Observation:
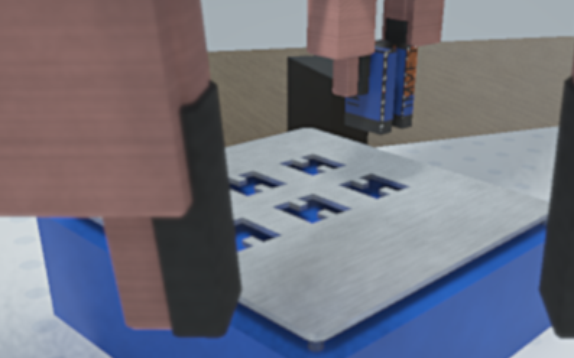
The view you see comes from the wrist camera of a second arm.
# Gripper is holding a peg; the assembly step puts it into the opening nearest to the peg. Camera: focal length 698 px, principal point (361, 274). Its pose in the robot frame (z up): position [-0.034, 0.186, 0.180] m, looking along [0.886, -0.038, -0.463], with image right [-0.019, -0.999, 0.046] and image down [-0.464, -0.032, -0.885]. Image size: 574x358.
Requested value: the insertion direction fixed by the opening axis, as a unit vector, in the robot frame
[0.00, 0.00, -1.00]
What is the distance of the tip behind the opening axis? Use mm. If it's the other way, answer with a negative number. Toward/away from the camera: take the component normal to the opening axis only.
0.3
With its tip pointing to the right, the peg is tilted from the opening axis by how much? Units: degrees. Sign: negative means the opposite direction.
0
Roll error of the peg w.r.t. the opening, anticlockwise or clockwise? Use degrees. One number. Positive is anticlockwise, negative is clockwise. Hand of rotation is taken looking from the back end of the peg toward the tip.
0
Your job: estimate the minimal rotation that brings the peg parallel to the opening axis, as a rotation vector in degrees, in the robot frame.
[0, 0, 0]
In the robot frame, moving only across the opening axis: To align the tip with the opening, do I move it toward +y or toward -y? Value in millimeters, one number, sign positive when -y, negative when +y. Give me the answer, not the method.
-0.4
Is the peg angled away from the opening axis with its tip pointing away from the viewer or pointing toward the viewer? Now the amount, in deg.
0°
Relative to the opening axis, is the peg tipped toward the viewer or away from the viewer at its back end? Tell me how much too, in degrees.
0°
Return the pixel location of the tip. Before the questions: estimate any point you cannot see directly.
(378, 125)
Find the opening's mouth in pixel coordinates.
(374, 185)
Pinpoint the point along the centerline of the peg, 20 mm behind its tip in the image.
(380, 81)
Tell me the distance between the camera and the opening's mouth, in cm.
33.5 cm
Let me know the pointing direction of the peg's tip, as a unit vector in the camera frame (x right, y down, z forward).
[-0.05, 0.88, 0.46]
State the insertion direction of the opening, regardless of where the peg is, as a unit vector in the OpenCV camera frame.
[-0.05, 0.89, 0.46]
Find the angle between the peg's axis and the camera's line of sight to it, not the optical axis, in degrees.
74
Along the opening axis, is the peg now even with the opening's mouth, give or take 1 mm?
no
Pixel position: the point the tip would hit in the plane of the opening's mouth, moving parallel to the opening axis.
(374, 185)
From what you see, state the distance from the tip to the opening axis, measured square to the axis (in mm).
0.4
